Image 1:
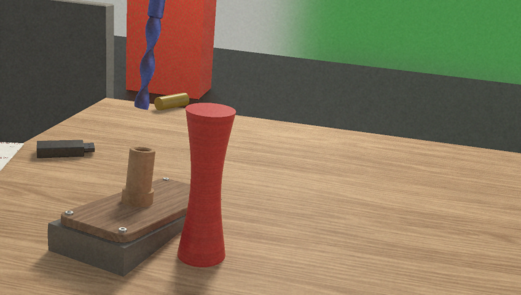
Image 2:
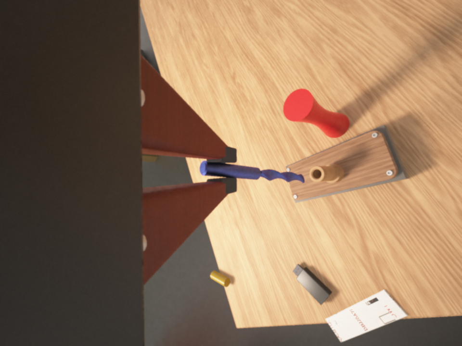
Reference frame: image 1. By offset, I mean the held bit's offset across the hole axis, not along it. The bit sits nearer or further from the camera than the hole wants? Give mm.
Further, 1.9 mm.
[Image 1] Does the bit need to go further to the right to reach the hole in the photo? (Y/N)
Y
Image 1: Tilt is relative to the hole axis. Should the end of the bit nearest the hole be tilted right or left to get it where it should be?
right
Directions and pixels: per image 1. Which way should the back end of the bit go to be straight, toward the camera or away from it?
Away from the camera, by 5°.
